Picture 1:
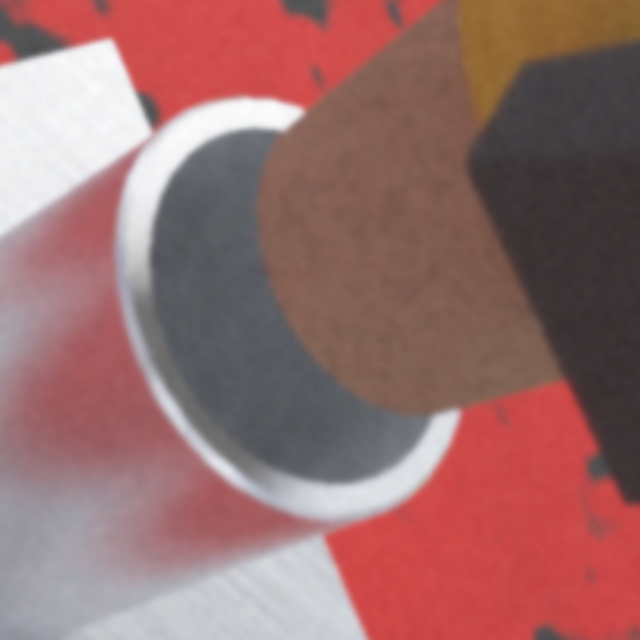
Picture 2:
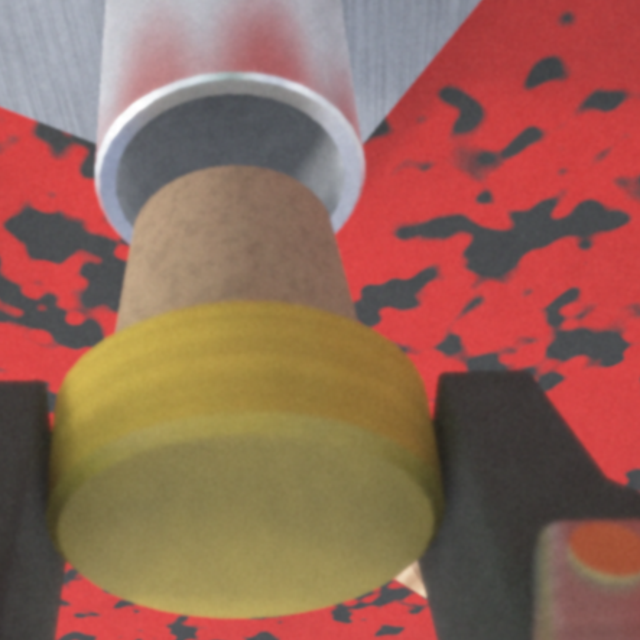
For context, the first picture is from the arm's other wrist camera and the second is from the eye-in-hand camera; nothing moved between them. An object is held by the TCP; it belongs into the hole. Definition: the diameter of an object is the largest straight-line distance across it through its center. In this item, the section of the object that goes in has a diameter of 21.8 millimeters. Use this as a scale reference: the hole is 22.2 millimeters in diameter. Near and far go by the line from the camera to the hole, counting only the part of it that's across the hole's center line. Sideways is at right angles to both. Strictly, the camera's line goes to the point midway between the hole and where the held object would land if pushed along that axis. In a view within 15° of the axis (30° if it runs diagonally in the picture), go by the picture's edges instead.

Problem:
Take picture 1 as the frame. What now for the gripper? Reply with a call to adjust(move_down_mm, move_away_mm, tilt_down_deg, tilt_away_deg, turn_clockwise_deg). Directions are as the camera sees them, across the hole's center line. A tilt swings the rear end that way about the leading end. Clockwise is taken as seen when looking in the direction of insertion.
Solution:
adjust(0.1, 0.1, 0, 0, 0)
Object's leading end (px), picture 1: [389, 256]
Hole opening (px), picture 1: [302, 303]
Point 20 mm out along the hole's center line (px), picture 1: [569, 165]
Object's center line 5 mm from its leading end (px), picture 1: [455, 222]
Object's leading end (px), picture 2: [232, 242]
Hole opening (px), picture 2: [229, 187]
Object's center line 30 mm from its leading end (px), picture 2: [244, 523]
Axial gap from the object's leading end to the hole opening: 7.3 mm
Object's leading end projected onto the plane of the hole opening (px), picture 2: [230, 187]
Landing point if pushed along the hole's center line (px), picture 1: [300, 302]
